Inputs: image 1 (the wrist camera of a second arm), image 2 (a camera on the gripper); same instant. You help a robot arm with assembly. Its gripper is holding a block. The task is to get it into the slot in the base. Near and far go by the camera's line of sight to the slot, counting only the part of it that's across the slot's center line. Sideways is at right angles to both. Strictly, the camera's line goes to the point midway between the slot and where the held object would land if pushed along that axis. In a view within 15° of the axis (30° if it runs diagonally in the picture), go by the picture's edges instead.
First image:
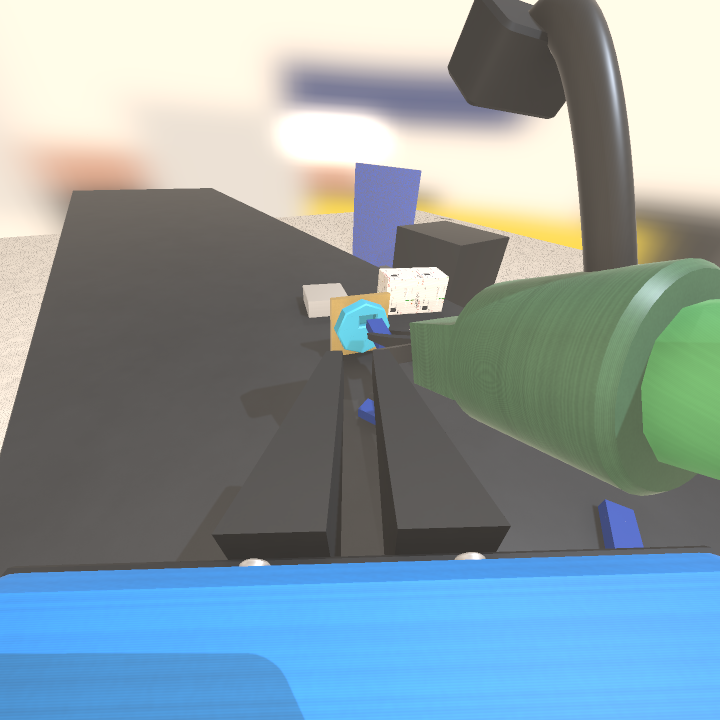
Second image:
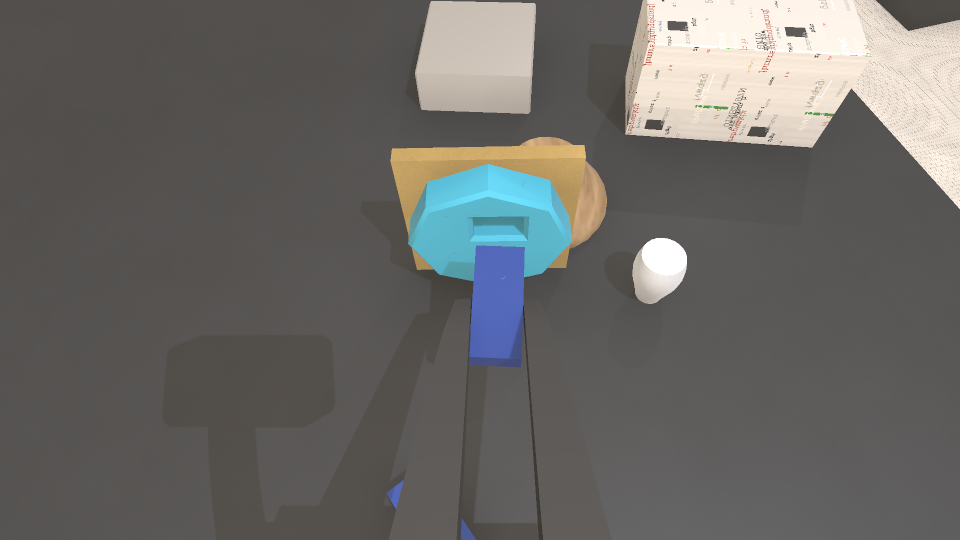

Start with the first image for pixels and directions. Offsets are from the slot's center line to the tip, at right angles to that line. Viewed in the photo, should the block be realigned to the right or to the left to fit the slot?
Left
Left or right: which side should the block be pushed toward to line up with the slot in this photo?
left
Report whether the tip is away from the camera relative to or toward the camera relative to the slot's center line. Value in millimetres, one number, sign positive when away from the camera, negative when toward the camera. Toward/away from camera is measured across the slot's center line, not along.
-3.8
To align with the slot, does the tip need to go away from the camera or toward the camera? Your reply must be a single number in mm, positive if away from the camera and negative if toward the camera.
3.8
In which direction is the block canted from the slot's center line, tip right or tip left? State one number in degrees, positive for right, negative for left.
7
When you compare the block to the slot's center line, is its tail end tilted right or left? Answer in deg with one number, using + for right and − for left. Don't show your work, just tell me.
-7
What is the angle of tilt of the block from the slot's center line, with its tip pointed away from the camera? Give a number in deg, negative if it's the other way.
-4
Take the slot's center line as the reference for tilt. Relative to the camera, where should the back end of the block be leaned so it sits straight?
Toward the camera
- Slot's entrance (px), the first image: (368, 321)
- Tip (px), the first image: (373, 322)
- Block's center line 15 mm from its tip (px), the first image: (378, 331)
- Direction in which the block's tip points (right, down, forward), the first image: [-0.29, -0.67, 0.69]
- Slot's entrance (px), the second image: (498, 229)
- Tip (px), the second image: (500, 252)
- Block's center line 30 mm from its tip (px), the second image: (496, 336)
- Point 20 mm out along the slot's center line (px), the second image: (499, 276)
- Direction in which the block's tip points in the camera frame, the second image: [0.06, -0.91, 0.41]
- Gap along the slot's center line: 13.5 mm
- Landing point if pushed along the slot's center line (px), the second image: (499, 220)
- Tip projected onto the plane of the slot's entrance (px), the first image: (368, 316)
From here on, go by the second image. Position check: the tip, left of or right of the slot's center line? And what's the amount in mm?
Right, 0.5 mm
